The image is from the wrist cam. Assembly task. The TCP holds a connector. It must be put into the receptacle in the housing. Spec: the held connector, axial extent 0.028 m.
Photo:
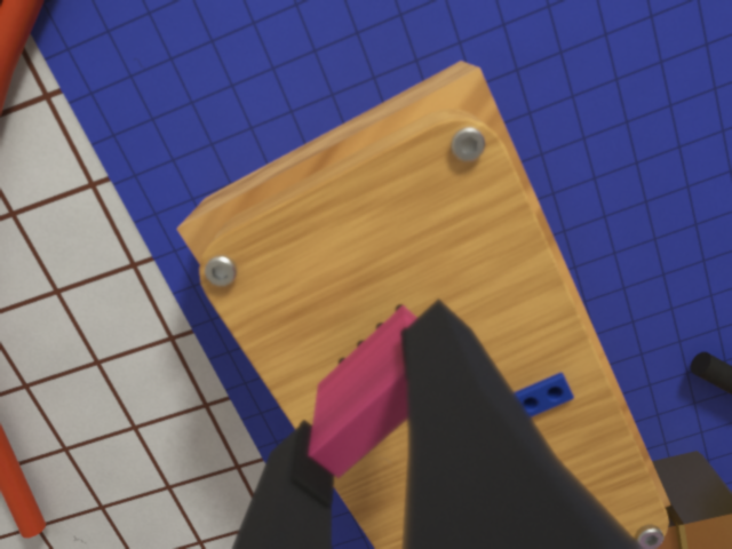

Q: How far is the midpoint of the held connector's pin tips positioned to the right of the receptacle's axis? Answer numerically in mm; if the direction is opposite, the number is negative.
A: -24
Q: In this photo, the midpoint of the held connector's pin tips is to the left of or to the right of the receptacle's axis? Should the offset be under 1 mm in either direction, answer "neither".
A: Left
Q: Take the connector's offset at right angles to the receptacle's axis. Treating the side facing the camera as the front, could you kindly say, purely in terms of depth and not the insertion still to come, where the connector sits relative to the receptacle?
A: In front of it
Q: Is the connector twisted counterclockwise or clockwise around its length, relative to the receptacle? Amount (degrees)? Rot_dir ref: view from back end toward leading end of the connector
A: Counterclockwise, 18 degrees
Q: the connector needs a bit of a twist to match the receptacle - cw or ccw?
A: cw
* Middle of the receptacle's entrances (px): (518, 409)
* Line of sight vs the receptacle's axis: 35 degrees
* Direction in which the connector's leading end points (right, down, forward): [0.00, -0.36, 0.93]
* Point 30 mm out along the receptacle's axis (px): (562, 520)
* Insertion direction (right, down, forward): [0.00, -0.36, 0.93]
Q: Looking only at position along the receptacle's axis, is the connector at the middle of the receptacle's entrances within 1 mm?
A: Yes
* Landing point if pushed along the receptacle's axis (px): (371, 335)
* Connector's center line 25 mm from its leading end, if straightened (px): (373, 411)
